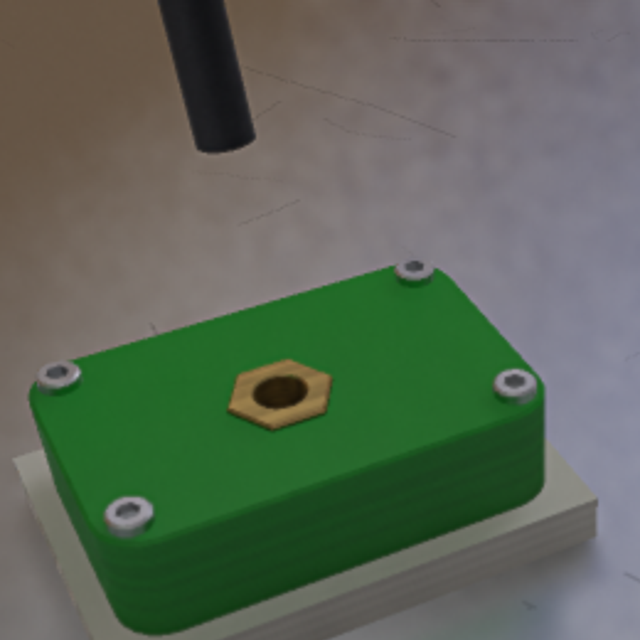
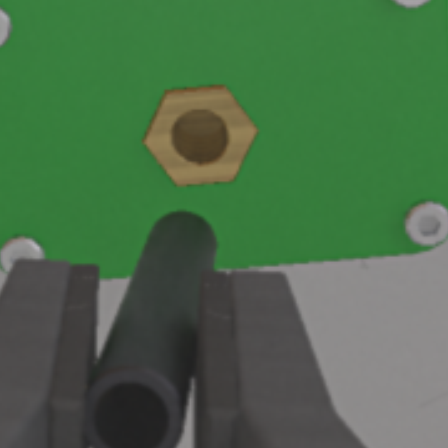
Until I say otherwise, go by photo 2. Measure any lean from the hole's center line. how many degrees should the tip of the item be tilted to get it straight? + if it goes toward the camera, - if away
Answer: +8.4°
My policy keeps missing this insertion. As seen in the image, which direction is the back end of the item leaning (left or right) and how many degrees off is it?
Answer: Left, 3.3 degrees
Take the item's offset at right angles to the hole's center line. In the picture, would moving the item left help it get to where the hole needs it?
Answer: No
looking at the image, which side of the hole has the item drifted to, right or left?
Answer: left
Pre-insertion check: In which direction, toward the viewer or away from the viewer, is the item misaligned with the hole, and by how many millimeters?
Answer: Toward the viewer, 1 mm
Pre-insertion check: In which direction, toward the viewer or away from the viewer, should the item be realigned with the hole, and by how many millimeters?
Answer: Away from the viewer, 1 mm
